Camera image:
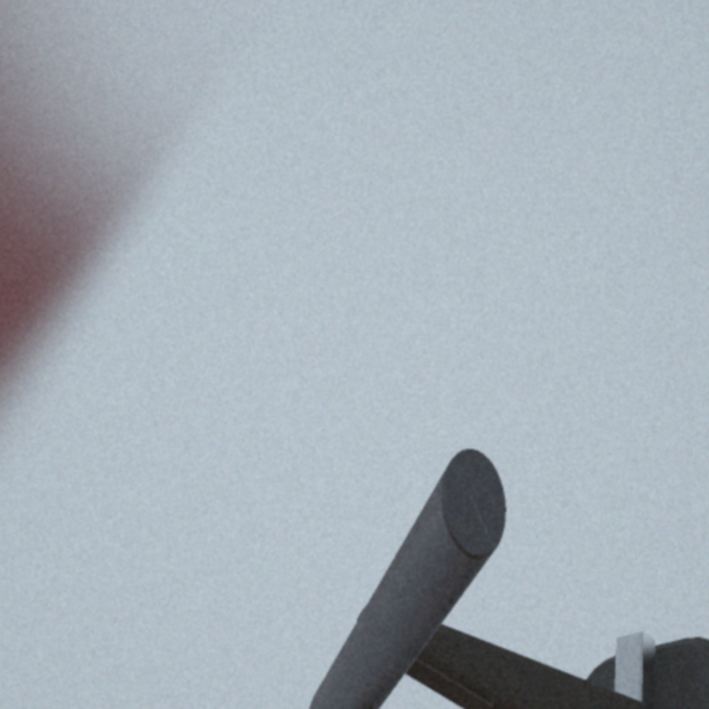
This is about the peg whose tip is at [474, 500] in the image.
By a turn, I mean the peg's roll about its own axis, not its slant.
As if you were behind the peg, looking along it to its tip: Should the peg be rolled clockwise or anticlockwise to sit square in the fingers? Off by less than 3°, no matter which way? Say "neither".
anticlockwise
